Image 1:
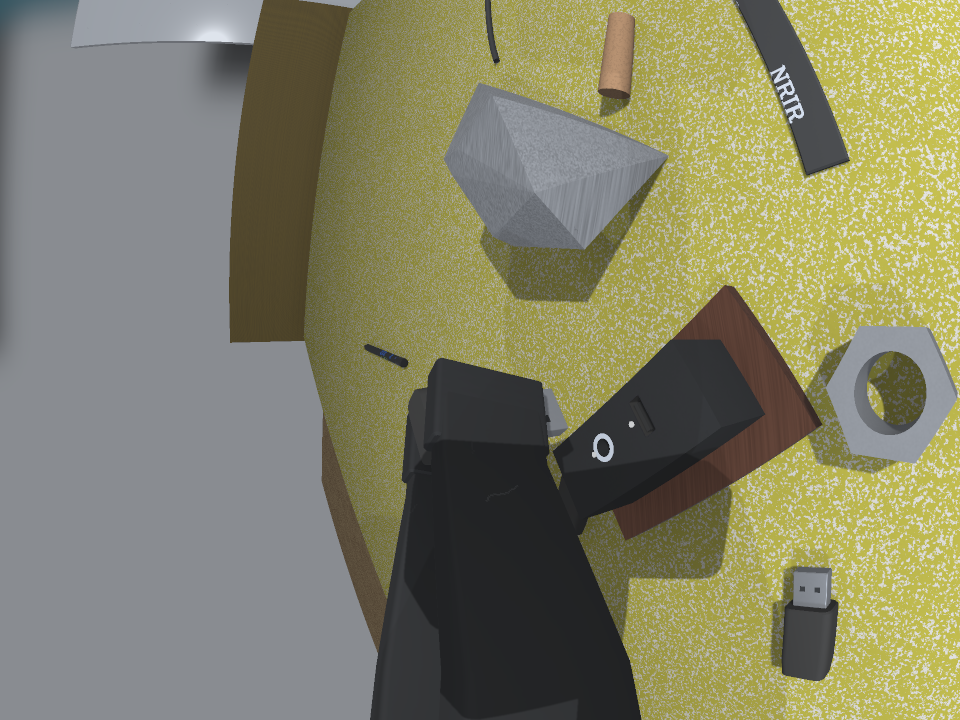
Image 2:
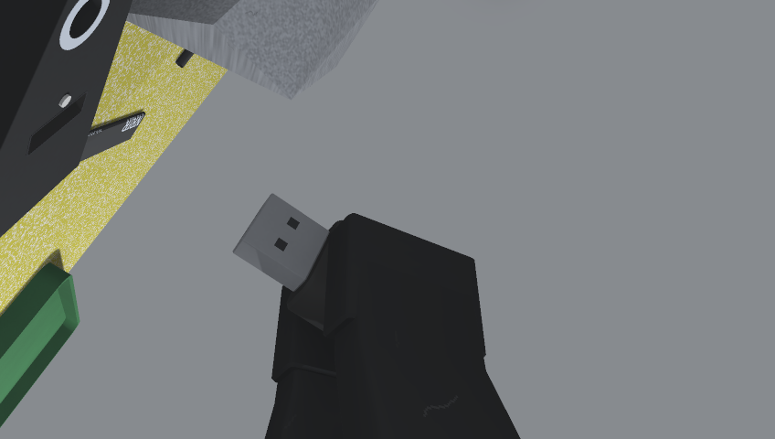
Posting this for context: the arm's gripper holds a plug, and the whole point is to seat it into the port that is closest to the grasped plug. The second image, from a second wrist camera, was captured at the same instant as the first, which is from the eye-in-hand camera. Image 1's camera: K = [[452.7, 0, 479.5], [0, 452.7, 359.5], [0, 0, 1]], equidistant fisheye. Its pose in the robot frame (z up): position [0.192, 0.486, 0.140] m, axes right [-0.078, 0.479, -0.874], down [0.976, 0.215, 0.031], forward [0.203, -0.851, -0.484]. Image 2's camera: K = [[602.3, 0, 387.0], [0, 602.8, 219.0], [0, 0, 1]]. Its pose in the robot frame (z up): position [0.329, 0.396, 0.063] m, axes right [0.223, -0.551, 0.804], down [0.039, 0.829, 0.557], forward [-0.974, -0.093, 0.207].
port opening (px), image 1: (642, 415)
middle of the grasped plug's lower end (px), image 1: (556, 411)
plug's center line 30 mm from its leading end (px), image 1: (452, 423)
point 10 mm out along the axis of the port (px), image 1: (619, 419)
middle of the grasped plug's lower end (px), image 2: (252, 221)
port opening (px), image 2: (57, 122)
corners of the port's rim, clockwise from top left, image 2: (31, 135), (86, 91), (80, 111), (27, 155)
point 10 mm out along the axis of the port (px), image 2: (118, 162)
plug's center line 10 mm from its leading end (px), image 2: (303, 254)
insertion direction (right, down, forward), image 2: [-0.80, -0.56, -0.21]
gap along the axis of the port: 31.5 mm
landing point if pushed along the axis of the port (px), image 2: (78, 107)
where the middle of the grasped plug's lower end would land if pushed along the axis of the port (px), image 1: (635, 401)

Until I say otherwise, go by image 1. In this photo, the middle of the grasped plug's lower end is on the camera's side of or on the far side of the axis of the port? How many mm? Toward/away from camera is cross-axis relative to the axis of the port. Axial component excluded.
far side, 1.7 mm

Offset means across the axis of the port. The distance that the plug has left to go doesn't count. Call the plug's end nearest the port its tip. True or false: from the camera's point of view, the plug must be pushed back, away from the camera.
False

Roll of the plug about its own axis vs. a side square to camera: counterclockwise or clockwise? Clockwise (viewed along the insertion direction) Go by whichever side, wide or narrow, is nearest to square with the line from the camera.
counterclockwise

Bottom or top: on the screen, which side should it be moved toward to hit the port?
bottom
